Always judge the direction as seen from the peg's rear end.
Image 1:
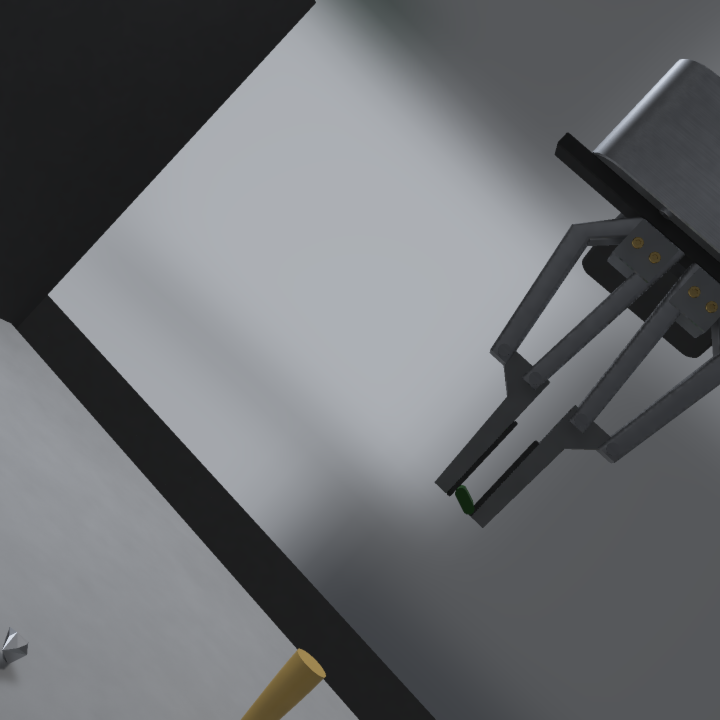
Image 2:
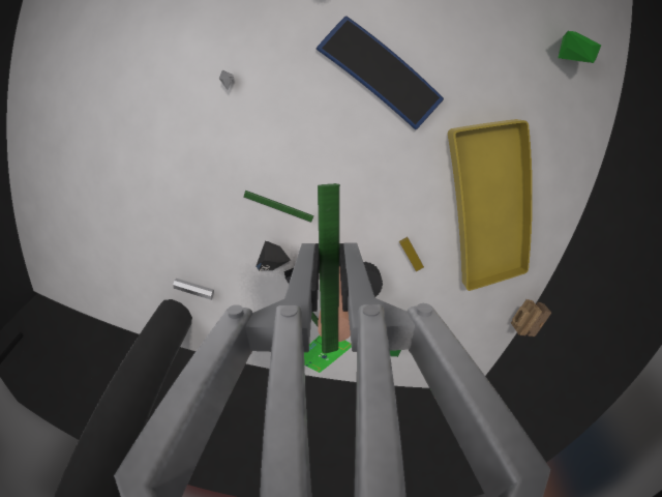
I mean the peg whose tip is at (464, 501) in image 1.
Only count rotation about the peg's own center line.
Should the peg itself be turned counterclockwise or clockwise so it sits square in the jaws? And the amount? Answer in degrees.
20 deg clockwise
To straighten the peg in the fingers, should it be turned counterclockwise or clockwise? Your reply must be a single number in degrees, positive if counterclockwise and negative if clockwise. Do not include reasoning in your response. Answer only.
-20
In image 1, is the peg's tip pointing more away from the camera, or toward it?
toward
